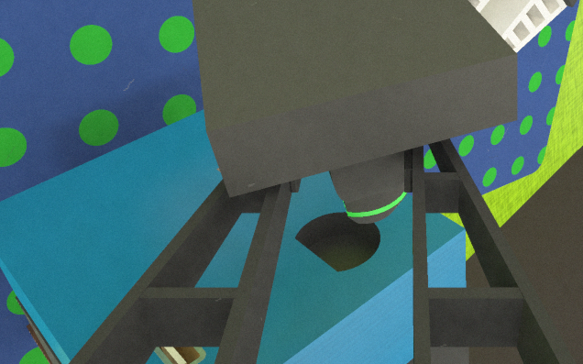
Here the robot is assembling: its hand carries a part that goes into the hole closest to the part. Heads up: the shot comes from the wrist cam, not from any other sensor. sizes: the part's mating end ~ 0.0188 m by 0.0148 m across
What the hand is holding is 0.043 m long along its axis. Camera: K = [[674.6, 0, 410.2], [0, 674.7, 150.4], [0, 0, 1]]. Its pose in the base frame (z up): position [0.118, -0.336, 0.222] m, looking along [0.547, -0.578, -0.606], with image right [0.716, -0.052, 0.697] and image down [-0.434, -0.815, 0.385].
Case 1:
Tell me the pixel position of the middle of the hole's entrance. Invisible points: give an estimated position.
(337, 240)

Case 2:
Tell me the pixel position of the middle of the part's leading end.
(368, 203)

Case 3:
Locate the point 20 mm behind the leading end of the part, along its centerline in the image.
(353, 128)

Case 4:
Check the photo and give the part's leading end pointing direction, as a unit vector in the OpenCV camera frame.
[0.10, 0.79, 0.61]

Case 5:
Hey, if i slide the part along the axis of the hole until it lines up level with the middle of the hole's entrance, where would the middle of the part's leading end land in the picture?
(375, 270)

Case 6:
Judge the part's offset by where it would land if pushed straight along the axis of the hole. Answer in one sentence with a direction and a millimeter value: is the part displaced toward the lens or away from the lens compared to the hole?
It is displaced 12 mm toward the lens.

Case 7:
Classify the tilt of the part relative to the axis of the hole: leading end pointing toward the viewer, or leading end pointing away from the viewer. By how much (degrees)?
2° away

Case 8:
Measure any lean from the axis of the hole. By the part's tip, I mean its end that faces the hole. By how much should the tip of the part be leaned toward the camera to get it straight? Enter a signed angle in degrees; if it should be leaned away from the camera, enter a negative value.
2°

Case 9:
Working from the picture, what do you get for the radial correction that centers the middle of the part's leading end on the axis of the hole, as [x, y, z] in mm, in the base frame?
[0.3, 0.0, -14.7]

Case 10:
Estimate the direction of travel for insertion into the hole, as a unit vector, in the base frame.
[0.00, -1.00, 0.00]

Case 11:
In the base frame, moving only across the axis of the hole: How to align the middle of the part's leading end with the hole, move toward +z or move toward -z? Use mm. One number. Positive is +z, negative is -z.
-15

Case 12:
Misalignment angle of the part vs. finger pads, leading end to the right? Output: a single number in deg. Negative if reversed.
6

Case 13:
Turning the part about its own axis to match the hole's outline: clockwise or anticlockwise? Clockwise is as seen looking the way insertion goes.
anticlockwise

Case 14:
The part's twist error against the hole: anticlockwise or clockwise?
The twist error is clockwise.
